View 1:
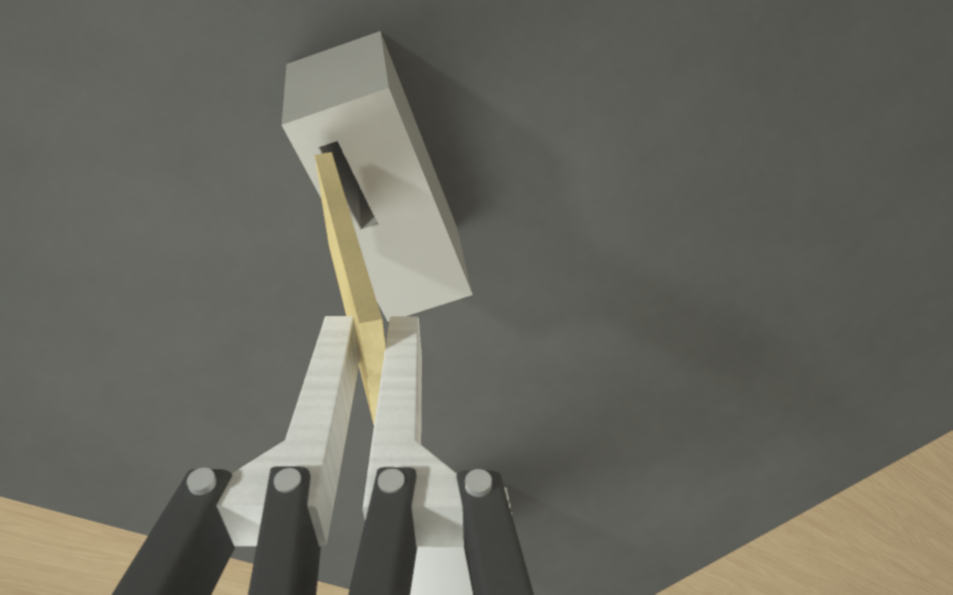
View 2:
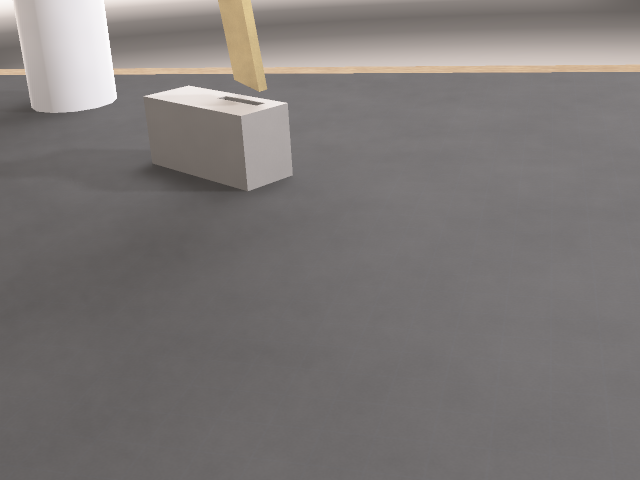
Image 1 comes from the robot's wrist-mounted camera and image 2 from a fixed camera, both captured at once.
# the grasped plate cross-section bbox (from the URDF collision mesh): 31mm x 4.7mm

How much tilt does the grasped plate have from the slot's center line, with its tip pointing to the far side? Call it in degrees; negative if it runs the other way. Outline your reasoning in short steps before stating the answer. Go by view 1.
If it were straight, the grasped plate would be seen about 35° from end-on
It's seen about 32° from end-on
Its tail end leans 35 - 32 = 3° to the near side, so its tip points to the far side
Answer: 3
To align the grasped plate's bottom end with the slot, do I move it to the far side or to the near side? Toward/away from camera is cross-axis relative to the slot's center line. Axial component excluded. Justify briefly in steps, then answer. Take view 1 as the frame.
View 1: tip at (330, 200), slot at (350, 187)
View 2: tip at (250, 84), slot at (240, 100)
Let g be the gap along the axis, d the offset away from view 1's camera, and s the offset to the right in view 1
s ≈ -5.9 mm
In view 1 it looks 3.6 mm out along the axis: 0.55 g + 0.83 d + 0.02 s = 3.6
In view 2 it looks 7.8 mm out along the axis: 0.98 g + 0.21 d - 0.07 s = 7.8
Solving: g = 7.7 mm, d = -0.6 mm
Answer: Far side
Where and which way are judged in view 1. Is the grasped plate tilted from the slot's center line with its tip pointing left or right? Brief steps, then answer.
Tip at (330, 200)
50 mm back along its center line: (359, 307)
If it were straight, that would be at (332, 319)
The difference has a component of 27.7 px right
At about 4.23 px/mm, that's 27.7 / 4.23 = 6.5 mm
Its tail end leans asin(6.5 / 50) = 7° that way, so its tip points left
Answer: Left
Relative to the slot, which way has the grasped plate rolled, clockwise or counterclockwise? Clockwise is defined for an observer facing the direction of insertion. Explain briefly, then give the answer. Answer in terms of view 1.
Across its tip, its midline runs from (322, 202) to (338, 199)
Matched to the slot, that would run from (322, 203) to (337, 197)
So it's rolled about 16° clockwise
Answer: Clockwise
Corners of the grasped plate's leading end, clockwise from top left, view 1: (314, 154), (331, 152), (344, 242), (329, 245)
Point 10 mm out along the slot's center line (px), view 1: (351, 207)
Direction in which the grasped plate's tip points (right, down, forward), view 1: [-0.29, -0.60, 0.74]
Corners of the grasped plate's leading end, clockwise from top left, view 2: (234, 80), (242, 77), (267, 89), (259, 92)
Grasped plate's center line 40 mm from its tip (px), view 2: (235, 8)
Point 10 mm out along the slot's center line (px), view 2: (238, 81)
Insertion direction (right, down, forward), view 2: [0.06, 0.93, 0.37]
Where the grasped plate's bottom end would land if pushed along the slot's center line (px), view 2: (251, 99)
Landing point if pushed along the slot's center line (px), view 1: (329, 185)
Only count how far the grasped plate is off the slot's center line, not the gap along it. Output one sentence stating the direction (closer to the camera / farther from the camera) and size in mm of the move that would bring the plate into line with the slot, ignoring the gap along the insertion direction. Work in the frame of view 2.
Move it 1.2 mm closer to the camera.
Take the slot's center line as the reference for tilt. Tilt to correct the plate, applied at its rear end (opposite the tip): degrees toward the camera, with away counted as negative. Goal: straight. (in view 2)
-6°
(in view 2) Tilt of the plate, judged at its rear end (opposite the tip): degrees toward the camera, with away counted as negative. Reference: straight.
6°
